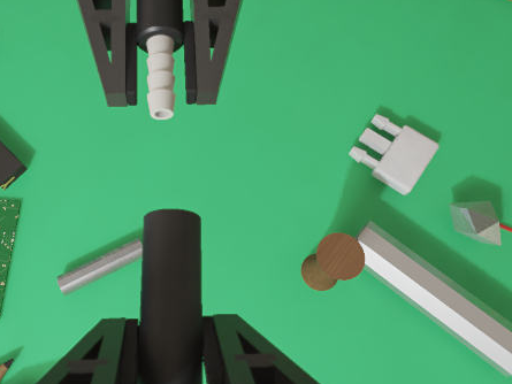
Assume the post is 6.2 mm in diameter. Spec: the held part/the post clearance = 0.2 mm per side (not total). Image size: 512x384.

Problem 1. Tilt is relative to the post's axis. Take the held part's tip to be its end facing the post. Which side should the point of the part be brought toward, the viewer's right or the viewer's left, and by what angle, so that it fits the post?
The viewer's left, 2°
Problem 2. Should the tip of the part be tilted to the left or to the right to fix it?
The tip should be tilted to the left.
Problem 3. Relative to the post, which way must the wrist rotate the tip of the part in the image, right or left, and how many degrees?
Left, 2 degrees
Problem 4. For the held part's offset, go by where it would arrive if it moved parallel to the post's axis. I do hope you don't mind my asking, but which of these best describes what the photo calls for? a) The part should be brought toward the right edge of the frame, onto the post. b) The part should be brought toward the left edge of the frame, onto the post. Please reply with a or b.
b
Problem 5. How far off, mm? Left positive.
-1.6 mm
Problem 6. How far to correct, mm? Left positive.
1.6 mm
